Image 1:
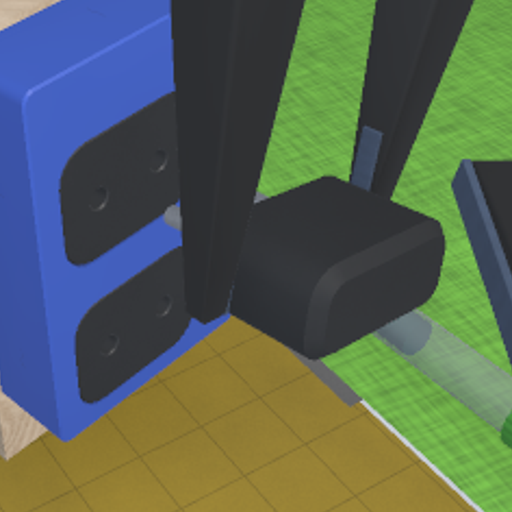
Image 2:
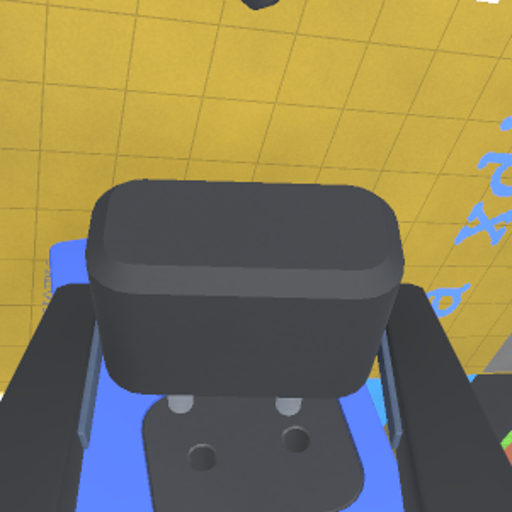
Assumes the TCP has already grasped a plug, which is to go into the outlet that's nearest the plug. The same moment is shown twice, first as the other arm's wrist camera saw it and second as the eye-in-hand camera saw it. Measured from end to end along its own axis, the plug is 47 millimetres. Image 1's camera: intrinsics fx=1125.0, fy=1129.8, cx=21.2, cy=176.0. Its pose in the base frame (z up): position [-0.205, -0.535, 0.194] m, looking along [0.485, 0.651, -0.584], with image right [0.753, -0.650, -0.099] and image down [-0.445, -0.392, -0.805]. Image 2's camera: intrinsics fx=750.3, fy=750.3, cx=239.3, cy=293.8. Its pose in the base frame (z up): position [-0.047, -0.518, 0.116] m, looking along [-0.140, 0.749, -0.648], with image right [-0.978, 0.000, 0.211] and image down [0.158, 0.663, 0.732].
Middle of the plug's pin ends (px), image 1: (200, 201)
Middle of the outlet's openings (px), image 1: (129, 179)
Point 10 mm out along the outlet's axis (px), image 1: (162, 197)
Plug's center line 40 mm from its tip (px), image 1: (355, 277)
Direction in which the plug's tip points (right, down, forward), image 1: [-0.62, -0.34, 0.70]
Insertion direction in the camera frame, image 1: [-0.65, -0.39, 0.65]
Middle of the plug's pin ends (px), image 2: (234, 405)
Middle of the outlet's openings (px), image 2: (249, 448)
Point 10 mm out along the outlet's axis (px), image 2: (250, 420)
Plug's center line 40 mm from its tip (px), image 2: (244, 258)
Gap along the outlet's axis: 0.018 m
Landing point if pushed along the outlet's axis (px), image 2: (234, 456)
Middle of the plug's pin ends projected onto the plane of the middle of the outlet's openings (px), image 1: (139, 168)

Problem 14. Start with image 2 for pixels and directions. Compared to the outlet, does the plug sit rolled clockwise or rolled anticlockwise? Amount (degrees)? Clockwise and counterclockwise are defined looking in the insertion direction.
Clockwise, 12.2 deg

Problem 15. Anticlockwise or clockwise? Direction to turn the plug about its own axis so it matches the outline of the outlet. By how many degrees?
Anticlockwise, 12.2 deg

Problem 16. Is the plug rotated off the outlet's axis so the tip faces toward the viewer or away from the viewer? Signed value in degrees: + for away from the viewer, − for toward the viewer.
3.7

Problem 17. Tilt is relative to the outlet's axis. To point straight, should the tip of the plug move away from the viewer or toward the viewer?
toward

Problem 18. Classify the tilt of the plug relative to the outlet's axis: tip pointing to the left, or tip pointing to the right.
Left

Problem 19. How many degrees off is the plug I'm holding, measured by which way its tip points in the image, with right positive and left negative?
-2.3°

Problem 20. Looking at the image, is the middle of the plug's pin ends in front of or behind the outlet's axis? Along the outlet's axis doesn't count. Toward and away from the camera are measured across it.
In front

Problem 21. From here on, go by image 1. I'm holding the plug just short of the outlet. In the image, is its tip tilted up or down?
Down
